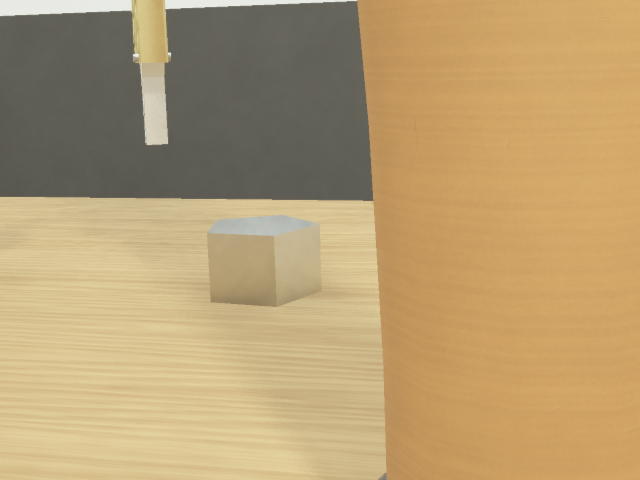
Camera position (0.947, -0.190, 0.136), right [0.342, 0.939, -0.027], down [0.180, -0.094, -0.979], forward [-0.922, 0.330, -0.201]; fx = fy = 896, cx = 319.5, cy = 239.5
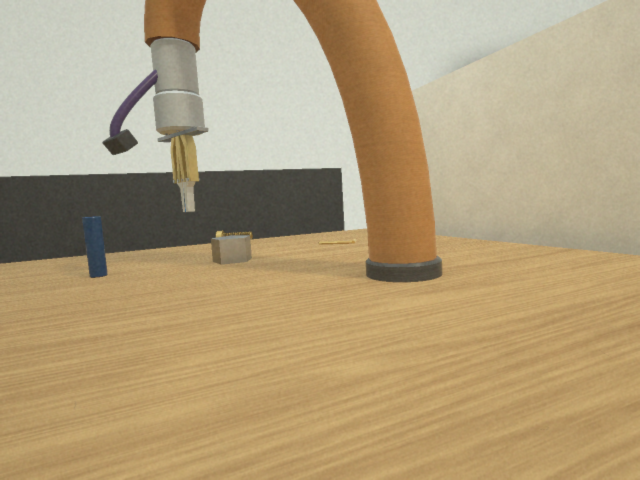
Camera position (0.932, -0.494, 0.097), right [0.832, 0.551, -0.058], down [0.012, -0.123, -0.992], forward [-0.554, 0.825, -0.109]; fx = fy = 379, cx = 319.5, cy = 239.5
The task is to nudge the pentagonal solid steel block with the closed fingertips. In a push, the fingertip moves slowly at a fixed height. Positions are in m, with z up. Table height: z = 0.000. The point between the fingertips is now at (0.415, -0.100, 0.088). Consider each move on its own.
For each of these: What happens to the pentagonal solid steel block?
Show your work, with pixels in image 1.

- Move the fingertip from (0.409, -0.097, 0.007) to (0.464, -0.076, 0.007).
Center of mass: (261, 258)
Path: (168, 273) to (222, 290)
Looking along the push, its line passes 0.029 m right of the center of mass.
Pushing on the right turns it counterclockwise.
Answer: It slides, and turns counterclockwise by about 25° (seen from above).

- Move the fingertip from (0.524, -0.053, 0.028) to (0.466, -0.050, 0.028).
Center of mass: (261, 258)
Path: (292, 273) to (267, 250)
The line of the push goes through the center of mass.
That leaves almost no lever to turn it.
Answer: It slides along with almost no turn.
